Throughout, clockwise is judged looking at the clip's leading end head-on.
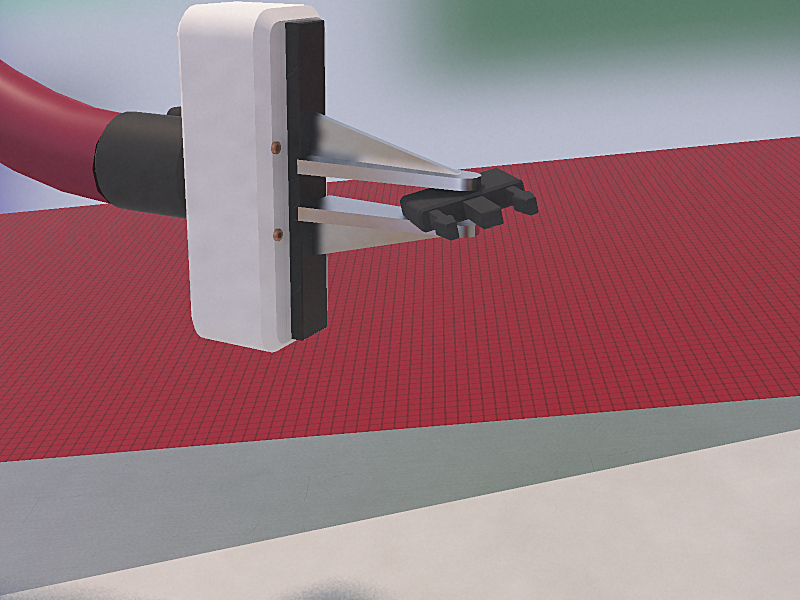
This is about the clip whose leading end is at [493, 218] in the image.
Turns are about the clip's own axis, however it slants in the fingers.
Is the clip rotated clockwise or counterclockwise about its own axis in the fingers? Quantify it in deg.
13° counterclockwise
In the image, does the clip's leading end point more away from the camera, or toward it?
toward
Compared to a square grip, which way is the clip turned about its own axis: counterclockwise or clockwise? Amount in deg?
13° counterclockwise
